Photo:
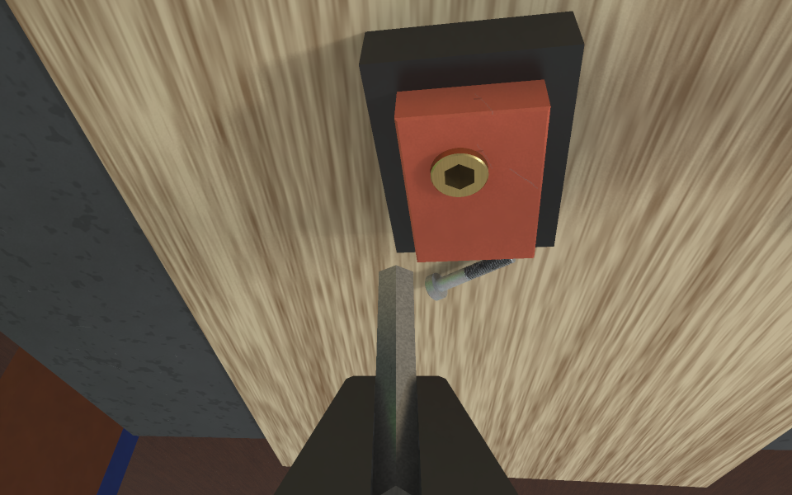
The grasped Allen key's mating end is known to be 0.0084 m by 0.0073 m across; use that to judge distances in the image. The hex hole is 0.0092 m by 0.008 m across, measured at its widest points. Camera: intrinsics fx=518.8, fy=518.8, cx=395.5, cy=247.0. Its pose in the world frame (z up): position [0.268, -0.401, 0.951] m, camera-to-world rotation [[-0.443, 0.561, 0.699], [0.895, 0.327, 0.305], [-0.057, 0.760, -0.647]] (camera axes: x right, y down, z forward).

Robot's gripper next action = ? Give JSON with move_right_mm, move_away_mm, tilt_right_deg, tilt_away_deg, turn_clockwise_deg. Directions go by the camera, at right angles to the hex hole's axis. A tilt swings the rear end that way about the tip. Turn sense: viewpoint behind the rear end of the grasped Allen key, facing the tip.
{"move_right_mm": 14.8, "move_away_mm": 4.6, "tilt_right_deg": -3, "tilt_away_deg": 2, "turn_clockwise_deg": -7}
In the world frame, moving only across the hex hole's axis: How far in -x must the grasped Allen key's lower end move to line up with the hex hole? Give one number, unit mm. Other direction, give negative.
3.0
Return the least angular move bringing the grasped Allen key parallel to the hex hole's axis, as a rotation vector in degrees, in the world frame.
[2, 4, 0]
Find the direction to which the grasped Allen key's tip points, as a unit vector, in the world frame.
[0.06, -0.03, -1.00]
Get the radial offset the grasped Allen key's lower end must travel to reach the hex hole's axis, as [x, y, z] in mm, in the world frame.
[-3.0, 15.2, 0.0]
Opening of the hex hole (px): [459, 177]
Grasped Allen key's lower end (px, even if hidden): [396, 276]
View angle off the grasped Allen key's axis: 50.3°
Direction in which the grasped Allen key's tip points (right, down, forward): [0.00, -0.73, 0.68]
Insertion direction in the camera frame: [0.06, -0.76, 0.65]
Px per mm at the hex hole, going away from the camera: 2.8
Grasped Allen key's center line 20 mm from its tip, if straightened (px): [390, 358]
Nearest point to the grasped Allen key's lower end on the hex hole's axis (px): [463, 290]
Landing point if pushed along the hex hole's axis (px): [404, 163]
